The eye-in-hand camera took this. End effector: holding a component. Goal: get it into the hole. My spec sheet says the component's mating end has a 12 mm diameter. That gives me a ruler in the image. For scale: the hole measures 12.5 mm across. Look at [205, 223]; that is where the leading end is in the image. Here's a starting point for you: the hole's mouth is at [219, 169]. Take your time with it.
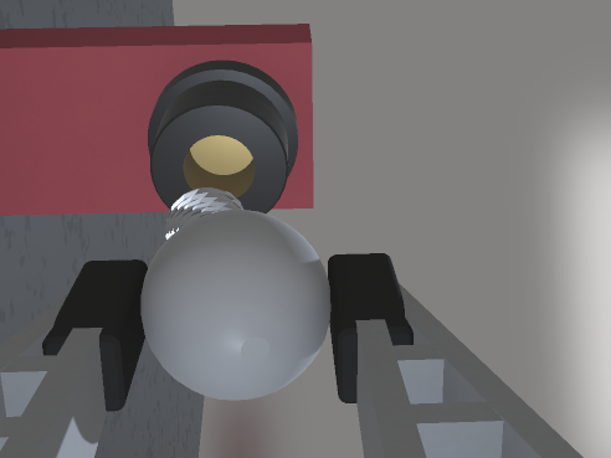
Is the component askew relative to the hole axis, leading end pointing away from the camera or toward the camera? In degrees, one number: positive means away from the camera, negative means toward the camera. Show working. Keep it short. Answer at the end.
Leading end at [205, 223]
30 mm back along its center line: [243, 320]
If it were straight, that would be at [186, 338]
The difference has a component of 22.1 px toward the camera
At about 7.39 px/mm, that's 22.1 / 7.39 = 3.0 mm
Its rear end leans asin(3.0 / 30) = 6° that way, so its leading end points away from the camera
So: 6
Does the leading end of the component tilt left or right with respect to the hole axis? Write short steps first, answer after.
Leading end at [205, 223]
30 mm back along its center line: [243, 320]
If it were straight, that would be at [186, 338]
The difference has a component of 52.8 px right
At about 8.73 px/mm, that's 52.8 / 8.73 = 6.0 mm
Its rear end leans asin(6.0 / 30) = 12° that way, so its leading end points left
So: Left
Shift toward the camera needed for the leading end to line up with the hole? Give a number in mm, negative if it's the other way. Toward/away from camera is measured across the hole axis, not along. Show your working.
Leading end at [205, 223], hole at [219, 169]
Gap along the axis ≈ 28.5 mm
Pushed straight in, it lands at [216, 151]
Its miss has a component of 17.0 px toward the camera
Scale that way ≈ 5.34 px/mm
Offset = 17.0 / 5.34 = 3.2 mm
So: -3.2
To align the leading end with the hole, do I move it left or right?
Right
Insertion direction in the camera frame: [-0.04, -0.42, 0.91]
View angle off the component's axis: 23 deg
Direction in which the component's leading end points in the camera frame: [-0.26, -0.35, 0.90]
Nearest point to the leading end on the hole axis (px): [208, 244]
